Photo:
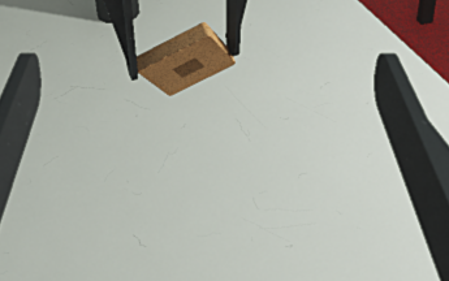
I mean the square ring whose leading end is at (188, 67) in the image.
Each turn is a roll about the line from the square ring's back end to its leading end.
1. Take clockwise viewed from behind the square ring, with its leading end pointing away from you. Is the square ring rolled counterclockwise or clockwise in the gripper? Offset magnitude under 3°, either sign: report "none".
clockwise
